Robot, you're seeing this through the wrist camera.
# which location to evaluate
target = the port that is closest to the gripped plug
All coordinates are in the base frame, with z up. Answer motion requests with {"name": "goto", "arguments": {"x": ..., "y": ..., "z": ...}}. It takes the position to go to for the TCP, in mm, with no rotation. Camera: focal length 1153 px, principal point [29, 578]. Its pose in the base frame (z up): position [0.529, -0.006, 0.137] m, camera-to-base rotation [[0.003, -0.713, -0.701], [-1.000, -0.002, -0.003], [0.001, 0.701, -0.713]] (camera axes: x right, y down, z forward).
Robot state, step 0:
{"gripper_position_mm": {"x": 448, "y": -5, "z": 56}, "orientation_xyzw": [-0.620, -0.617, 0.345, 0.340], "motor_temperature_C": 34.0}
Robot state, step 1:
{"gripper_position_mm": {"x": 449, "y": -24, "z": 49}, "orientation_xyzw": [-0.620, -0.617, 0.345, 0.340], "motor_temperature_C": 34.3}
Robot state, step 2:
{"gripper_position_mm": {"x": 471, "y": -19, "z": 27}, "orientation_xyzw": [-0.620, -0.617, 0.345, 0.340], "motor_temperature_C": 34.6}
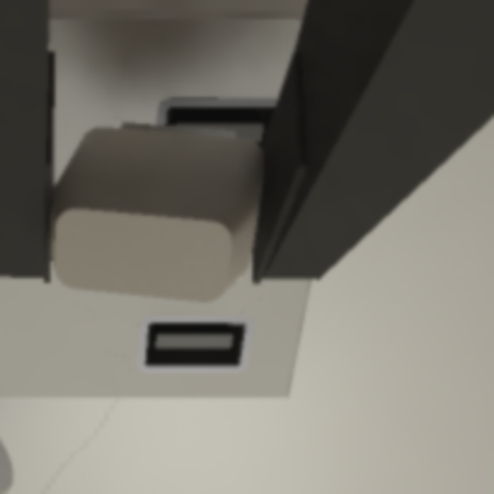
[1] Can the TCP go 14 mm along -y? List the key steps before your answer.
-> Now at {"x": 471, "y": -19, "z": 27}
Move by {"x": 0, "y": -14, "z": 0}
x: 471 + 0 = 471
y: -19 - 14 = -33
z: 27 + 0 = 27
Final answer: {"name": "goto", "arguments": {"x": 471, "y": -33, "z": 27}}
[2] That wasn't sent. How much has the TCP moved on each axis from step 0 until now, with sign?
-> {"x": 23, "y": -14, "z": -29}
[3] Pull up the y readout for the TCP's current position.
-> -19 mm
